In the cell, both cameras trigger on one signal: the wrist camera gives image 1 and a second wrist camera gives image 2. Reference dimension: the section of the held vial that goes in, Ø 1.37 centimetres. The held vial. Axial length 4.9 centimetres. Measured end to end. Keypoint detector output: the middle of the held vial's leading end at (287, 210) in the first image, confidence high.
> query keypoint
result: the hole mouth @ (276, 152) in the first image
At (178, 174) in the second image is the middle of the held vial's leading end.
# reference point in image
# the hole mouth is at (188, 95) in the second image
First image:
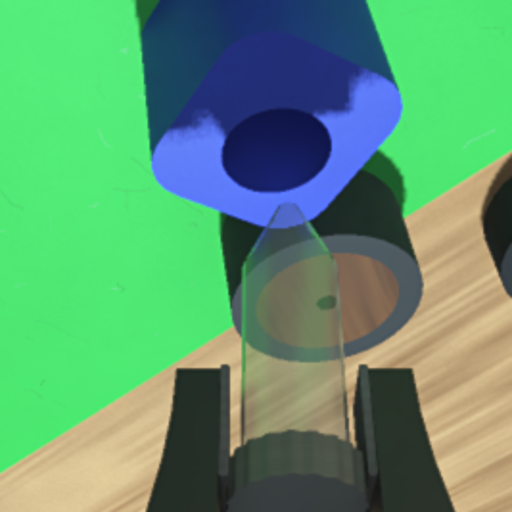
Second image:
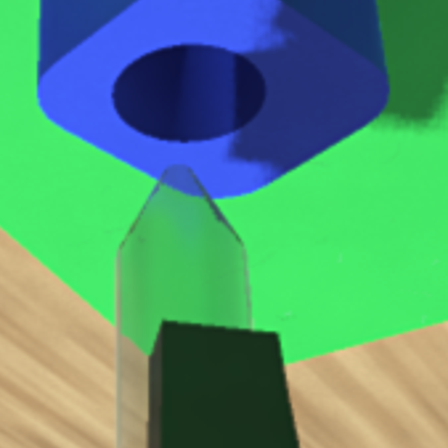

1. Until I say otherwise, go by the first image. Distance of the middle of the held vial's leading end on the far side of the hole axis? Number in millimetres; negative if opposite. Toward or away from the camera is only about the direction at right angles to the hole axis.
2
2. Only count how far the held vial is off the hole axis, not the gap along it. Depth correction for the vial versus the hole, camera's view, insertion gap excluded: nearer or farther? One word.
nearer
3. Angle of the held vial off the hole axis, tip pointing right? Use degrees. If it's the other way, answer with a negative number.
7
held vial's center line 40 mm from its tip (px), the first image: (295, 440)
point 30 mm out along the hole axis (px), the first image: (307, 295)
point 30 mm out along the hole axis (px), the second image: (199, 321)
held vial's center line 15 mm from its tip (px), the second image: (182, 280)
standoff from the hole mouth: 11 mm
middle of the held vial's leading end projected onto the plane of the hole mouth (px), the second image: (174, 94)
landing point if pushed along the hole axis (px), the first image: (277, 160)
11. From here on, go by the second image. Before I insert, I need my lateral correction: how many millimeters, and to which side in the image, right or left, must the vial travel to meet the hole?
2 mm, right
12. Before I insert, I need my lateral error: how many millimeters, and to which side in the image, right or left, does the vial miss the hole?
2 mm, left
